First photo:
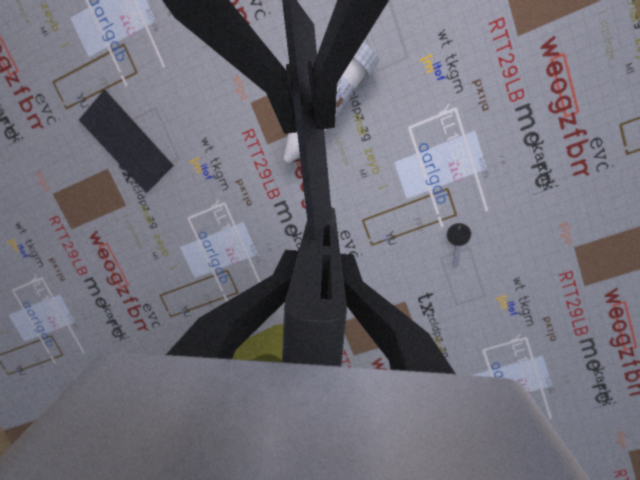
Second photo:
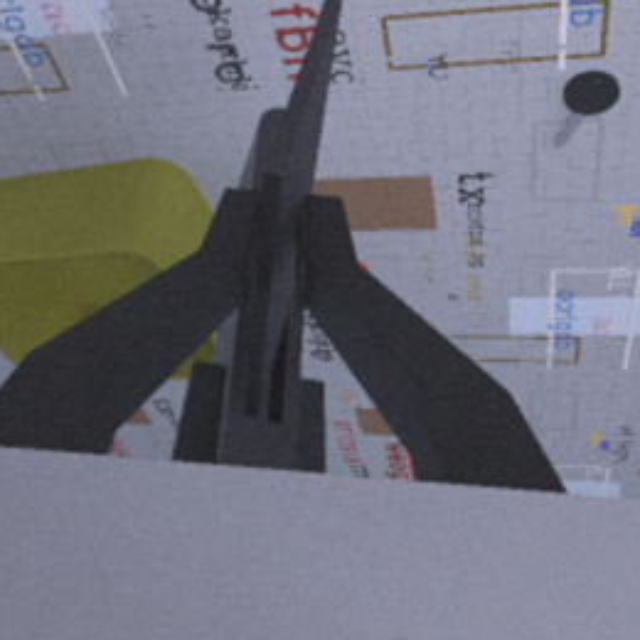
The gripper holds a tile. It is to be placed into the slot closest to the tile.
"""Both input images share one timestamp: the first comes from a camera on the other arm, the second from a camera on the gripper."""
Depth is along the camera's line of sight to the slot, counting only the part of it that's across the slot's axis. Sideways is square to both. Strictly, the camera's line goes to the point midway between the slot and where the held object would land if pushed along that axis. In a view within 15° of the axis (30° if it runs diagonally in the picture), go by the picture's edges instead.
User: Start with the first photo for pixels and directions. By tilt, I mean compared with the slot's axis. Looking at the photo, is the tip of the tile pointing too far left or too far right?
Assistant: It's pointing too far right.
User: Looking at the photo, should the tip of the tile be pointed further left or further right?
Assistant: It should be pointed further left.
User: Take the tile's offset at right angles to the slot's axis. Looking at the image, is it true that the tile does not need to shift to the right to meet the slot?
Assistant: No
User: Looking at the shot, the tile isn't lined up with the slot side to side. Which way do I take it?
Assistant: Right
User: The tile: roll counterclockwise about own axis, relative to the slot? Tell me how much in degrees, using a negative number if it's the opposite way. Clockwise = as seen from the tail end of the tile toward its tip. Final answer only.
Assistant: -11
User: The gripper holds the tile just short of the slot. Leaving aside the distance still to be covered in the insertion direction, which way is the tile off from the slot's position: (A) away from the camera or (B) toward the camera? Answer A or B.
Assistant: B
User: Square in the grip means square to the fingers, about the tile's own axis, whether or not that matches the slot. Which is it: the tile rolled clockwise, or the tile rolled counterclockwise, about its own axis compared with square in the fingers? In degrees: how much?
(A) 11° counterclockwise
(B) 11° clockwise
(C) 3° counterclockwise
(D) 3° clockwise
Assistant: B
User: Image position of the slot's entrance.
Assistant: (326, 233)
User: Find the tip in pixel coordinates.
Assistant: (322, 227)
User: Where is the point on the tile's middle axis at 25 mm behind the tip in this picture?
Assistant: (317, 179)
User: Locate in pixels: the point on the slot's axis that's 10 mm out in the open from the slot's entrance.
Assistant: (328, 215)
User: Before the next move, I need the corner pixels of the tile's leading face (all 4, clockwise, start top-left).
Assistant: (327, 218), (332, 218), (315, 239), (309, 239)
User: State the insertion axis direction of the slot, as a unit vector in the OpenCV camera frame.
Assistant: [-0.07, 0.96, 0.28]
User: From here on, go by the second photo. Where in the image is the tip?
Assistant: (273, 339)
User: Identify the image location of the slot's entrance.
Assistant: (280, 341)
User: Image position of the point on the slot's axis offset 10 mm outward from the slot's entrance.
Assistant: (289, 325)
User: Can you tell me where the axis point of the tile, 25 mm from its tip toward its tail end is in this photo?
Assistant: (279, 292)
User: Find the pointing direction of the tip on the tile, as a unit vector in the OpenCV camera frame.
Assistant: [-0.07, 0.60, 0.80]
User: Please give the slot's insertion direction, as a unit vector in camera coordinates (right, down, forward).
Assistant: [-0.23, 0.57, 0.79]
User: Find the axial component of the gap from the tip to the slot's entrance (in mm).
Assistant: 4
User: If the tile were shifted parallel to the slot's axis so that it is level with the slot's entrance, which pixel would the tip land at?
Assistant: (270, 345)
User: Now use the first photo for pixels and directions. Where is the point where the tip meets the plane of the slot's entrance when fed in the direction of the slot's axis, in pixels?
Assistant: (321, 234)
